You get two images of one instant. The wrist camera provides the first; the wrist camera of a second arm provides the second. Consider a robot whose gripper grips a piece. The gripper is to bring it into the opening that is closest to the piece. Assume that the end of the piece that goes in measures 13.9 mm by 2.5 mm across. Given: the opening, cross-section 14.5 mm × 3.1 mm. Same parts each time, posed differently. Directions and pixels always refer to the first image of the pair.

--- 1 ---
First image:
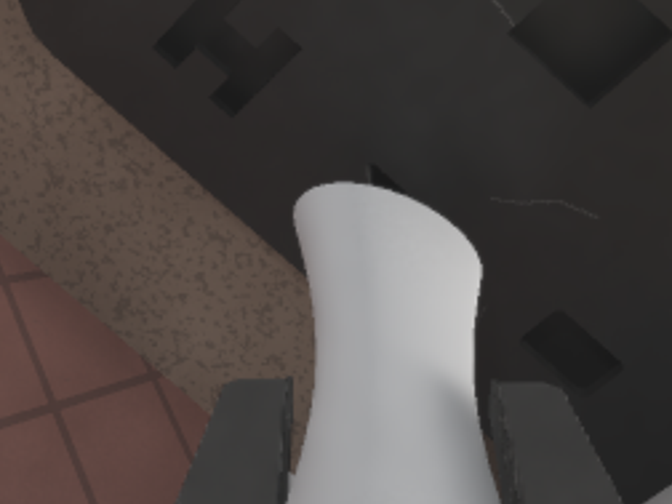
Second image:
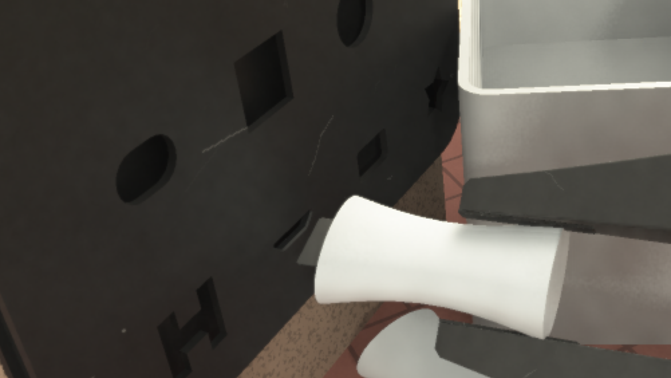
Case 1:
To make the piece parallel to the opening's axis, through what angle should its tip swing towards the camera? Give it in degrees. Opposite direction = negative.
-5.6
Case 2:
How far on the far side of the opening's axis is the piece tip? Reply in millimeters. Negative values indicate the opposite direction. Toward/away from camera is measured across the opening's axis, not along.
-2.7

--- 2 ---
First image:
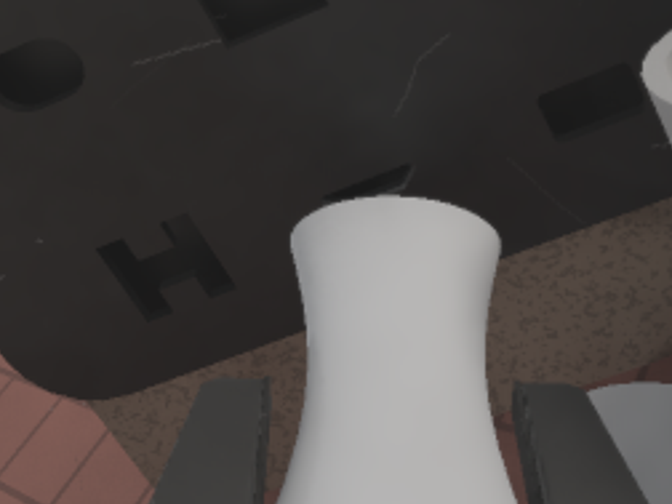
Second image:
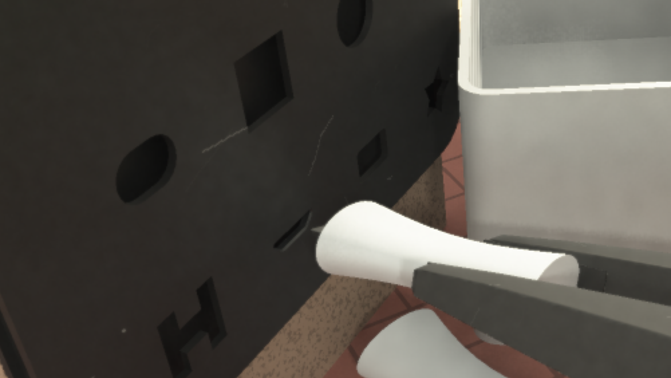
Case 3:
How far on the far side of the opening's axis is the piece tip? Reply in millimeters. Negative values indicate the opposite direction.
-1.6
